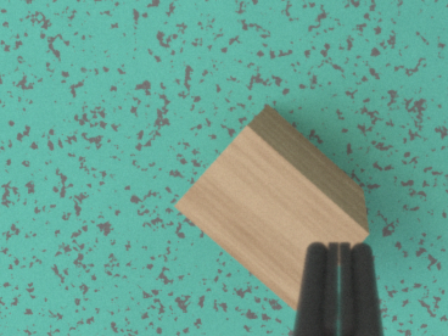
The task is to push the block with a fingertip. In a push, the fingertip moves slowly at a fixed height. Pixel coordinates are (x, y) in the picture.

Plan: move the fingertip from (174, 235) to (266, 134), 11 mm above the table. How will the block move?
It slides, and turns clockwise by about 60° (seen from above).
